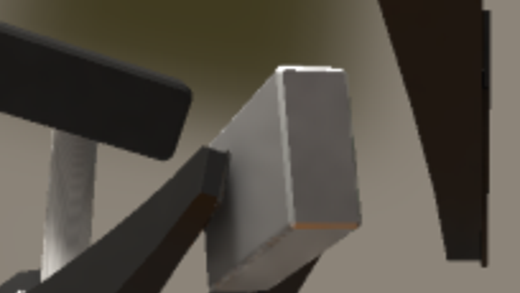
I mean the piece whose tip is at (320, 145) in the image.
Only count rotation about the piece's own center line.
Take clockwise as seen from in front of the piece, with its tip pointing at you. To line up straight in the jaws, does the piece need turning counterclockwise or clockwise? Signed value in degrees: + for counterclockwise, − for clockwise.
-16
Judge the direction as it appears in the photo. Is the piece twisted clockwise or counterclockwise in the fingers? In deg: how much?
16° counterclockwise
